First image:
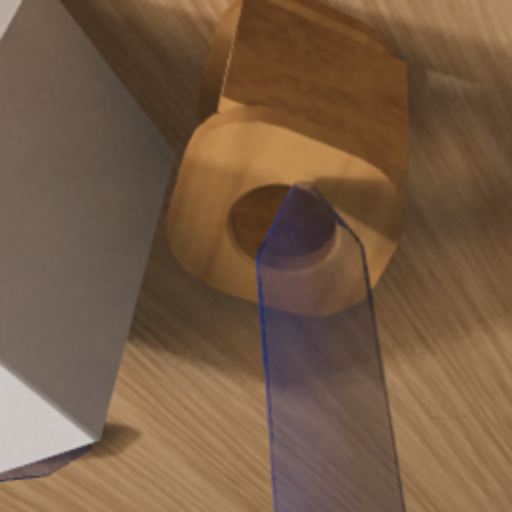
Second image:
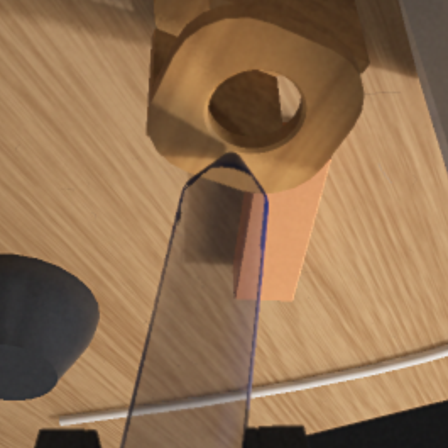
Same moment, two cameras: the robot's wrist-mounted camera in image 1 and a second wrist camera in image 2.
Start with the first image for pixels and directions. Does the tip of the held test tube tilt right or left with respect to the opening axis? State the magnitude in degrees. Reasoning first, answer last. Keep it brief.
Tip at (303, 190)
50 mm back along its center line: (328, 412)
If it were straight, that would be at (283, 388)
The difference has a component of 48.3 px right
At about 6.39 px/mm, that's 48.3 / 6.39 = 7.6 mm
Its back end leans asin(7.6 / 50) = 9° that way, so its tip points left
Final answer: Left, 9 degrees
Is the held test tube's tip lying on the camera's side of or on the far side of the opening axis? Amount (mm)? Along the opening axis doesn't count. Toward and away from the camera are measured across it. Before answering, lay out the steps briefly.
The first image: tip at (303, 190), opening at (284, 232)
The second image: tip at (231, 160), opening at (255, 113)
Let g be the gap along the axis, d the offset away from the first image's camera, and s the offset to the right in the first image
s ≈ 2.8 mm
In the first image it looks -8.1 mm out along the axis: 0.62 g + 0.78 d - 0.01 s = -8.1
In the second image it looks 10.1 mm out along the axis: 0.61 g - 0.75 d - 0.24 s = 10.1
Solving: g = 2.5 mm, d = -12.3 mm
Final answer: Camera's side, 12.3 mm
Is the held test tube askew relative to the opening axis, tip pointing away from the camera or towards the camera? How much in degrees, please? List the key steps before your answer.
Tip at (303, 190)
50 mm back along its center line: (328, 412)
If it were straight, that would be at (283, 388)
The difference has a component of 22.4 px away from the camera
At about 4.12 px/mm, that's 22.4 / 4.12 = 5.4 mm
Its back end leans asin(5.4 / 50) = 6° that way, so its tip points towards the camera
Final answer: Towards, 6 degrees
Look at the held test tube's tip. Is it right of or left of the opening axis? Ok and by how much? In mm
Right, 2.8 mm
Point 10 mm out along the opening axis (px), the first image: (280, 265)
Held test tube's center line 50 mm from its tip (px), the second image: (206, 308)
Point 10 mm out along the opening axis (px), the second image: (257, 142)
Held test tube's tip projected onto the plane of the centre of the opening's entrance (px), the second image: (231, 154)
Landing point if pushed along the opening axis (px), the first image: (303, 182)
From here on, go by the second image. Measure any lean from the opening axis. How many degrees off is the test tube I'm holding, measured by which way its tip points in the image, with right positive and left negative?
7°
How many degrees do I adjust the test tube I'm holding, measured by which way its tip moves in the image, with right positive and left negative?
-7°
